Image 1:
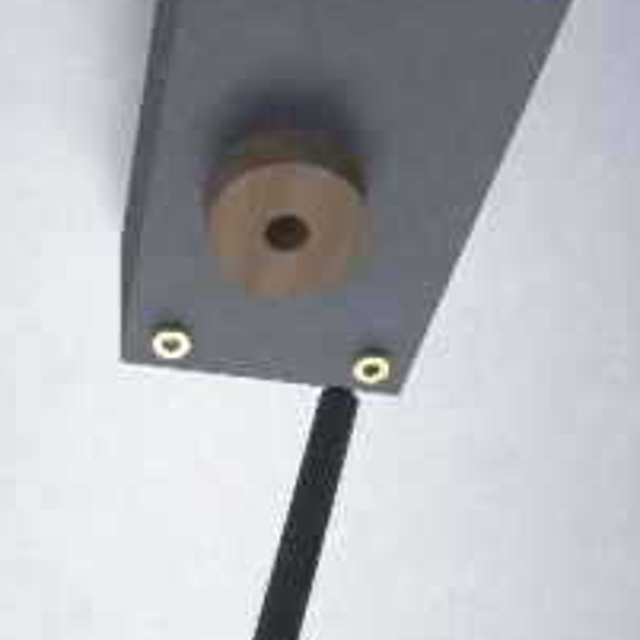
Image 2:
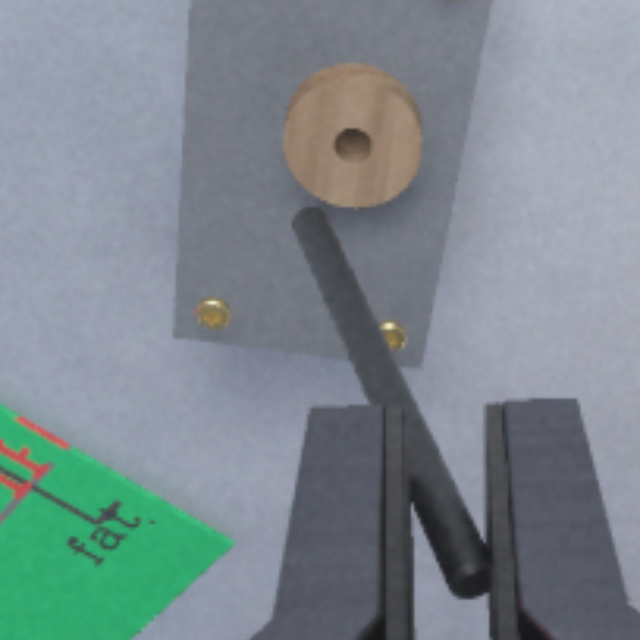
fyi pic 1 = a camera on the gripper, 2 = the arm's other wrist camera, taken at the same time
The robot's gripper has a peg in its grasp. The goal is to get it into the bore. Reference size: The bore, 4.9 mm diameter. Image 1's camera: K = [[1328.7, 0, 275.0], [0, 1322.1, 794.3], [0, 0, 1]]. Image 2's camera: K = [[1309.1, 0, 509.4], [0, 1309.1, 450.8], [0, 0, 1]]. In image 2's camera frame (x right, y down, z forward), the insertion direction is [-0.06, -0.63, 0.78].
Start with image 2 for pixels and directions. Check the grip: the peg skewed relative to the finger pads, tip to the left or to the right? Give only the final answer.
Left

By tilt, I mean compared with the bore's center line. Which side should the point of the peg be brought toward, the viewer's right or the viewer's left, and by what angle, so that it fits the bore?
The viewer's right, 16°
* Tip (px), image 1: [340, 396]
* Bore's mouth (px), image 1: [287, 233]
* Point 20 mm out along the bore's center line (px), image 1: [298, 376]
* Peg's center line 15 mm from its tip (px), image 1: [309, 511]
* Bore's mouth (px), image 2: [353, 145]
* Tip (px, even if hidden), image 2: [309, 220]
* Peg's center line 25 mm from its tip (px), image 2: [363, 340]
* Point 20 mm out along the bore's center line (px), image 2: [347, 223]
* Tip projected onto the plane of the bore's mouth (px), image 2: [319, 137]
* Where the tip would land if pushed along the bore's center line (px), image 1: [325, 243]

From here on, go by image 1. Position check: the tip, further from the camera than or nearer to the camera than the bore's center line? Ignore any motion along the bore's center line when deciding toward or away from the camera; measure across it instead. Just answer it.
Further

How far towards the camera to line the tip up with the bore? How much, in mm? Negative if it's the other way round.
+2

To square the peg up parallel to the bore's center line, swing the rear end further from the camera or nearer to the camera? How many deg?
Further, 3 degrees
